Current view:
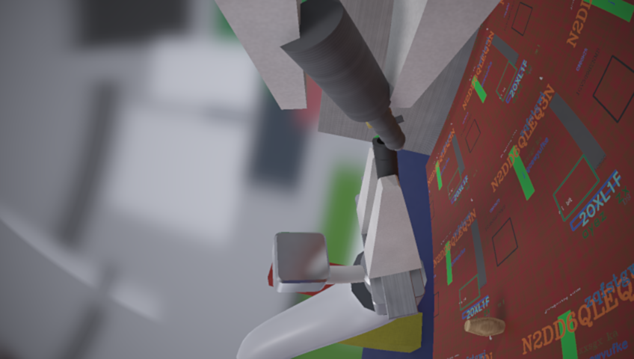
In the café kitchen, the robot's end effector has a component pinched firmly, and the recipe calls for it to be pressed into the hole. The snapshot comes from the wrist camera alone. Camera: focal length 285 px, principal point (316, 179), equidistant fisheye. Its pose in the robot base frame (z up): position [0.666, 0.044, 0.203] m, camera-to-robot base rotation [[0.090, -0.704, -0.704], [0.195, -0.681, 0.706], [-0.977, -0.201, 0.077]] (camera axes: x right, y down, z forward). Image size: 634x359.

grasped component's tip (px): (398, 144)
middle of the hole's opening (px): (383, 140)
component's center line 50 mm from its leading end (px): (341, 64)
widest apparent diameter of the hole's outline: 15 px
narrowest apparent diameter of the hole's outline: 8 px
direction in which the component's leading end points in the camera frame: [0.48, 0.25, 0.84]
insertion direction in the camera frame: [0.24, 0.73, 0.64]
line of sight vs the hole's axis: 55°
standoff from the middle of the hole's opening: 1.6 mm
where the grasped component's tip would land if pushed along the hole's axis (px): (398, 148)
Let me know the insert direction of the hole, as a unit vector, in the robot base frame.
[-0.94, 0.00, -0.33]
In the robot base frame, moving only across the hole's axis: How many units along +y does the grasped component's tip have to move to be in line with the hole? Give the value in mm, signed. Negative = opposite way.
5.7
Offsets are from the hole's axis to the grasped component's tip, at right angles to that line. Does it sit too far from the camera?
No.
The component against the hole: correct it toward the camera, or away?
away
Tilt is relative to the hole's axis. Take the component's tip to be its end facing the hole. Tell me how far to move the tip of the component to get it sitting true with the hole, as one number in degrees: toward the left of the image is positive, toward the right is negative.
13°
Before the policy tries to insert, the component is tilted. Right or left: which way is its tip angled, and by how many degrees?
Right, 13 degrees
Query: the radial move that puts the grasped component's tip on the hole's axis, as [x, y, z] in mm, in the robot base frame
[-1.8, 5.7, 5.2]
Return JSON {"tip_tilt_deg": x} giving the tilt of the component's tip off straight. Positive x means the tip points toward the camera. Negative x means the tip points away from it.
{"tip_tilt_deg": -31}
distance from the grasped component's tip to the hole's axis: 7.9 mm
